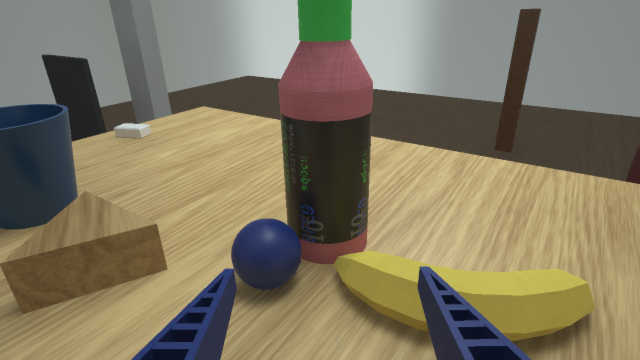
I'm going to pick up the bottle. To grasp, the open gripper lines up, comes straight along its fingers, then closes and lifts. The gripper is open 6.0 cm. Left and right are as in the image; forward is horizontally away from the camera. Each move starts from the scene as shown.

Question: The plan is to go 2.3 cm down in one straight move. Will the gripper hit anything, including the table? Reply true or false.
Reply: false

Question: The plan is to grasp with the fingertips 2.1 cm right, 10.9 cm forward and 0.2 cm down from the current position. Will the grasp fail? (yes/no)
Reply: yes

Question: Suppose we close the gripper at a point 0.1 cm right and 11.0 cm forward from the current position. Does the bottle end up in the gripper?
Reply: Yes.
